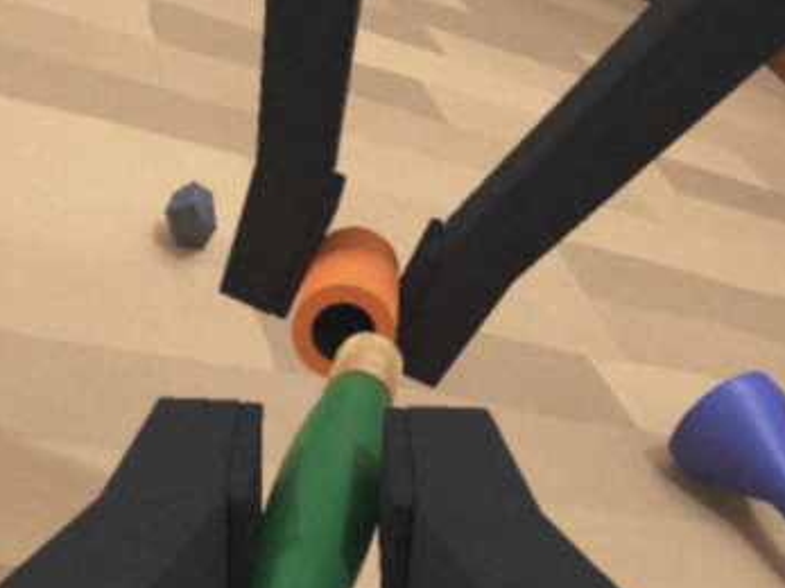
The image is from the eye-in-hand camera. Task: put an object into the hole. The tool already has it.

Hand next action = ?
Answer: Swing the object's tail end 4 deg to the right, pivoting on its tip. Shift the object 3.3 mm to the left and 0.6 mm nearer to the camera. Then push it straight in.

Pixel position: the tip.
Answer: (369, 362)

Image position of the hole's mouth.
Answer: (343, 333)

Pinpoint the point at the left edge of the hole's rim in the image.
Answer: (310, 329)

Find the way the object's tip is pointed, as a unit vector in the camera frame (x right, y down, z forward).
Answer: [0.15, -0.43, 0.89]

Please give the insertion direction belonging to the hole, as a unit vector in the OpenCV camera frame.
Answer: [0.08, -0.43, 0.90]

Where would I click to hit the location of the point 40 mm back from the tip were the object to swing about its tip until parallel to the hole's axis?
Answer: (347, 558)

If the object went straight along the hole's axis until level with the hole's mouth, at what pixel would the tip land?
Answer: (371, 342)
